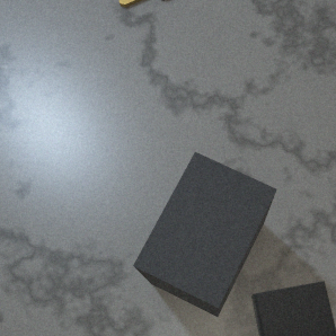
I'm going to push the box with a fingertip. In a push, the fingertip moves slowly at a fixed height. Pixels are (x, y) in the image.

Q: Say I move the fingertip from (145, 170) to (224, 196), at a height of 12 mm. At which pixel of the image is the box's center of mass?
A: (207, 242)

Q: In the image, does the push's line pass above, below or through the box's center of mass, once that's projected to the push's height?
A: Above it

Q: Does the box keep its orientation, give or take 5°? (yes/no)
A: no
